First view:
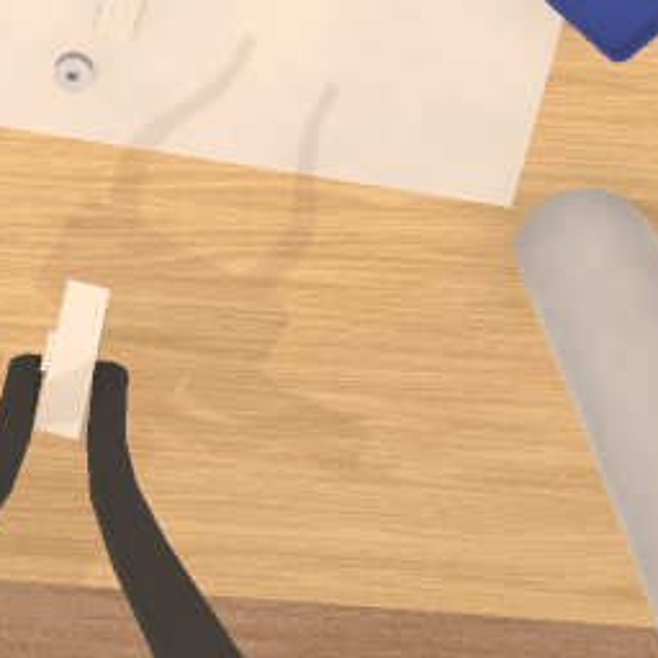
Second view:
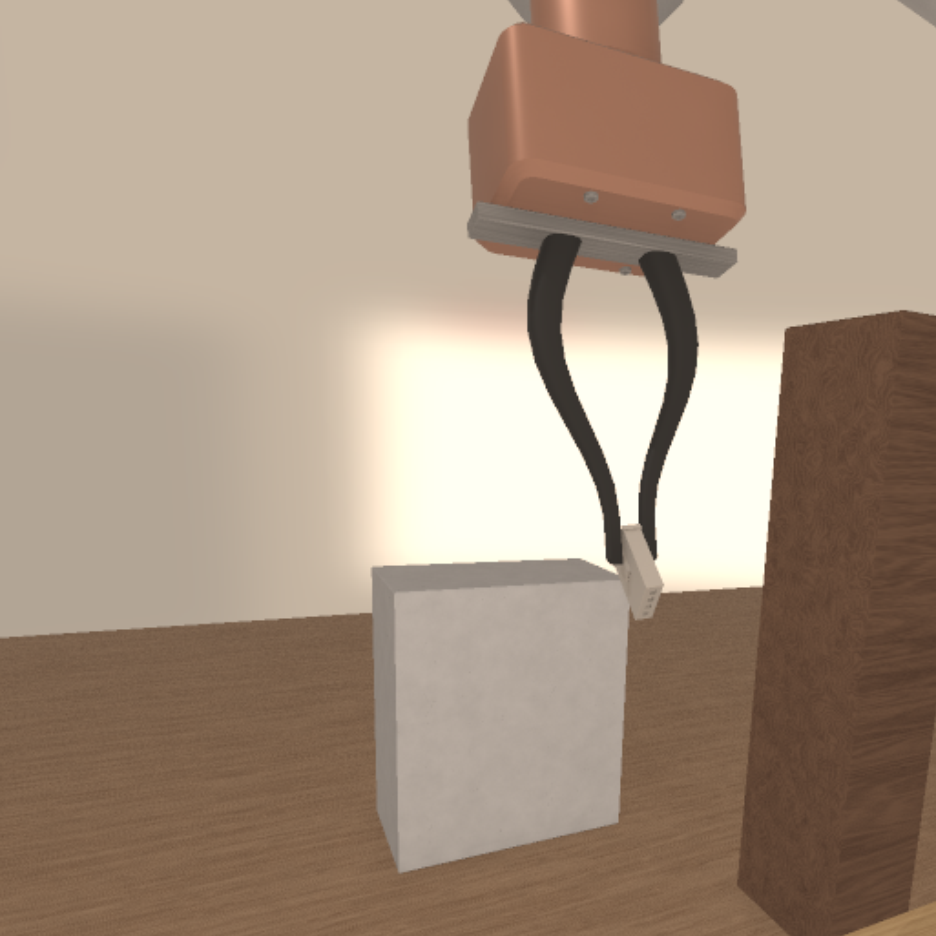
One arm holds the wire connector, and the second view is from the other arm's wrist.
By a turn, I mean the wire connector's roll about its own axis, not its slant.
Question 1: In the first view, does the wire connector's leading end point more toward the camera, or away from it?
away
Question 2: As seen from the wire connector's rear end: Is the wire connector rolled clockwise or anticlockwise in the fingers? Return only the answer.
clockwise
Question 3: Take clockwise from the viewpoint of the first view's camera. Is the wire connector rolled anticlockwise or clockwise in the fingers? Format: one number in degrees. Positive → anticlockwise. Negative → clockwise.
-8
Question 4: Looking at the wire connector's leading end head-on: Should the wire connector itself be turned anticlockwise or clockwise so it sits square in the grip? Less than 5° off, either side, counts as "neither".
clockwise
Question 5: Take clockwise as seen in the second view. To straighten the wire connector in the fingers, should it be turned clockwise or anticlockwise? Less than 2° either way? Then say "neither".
clockwise
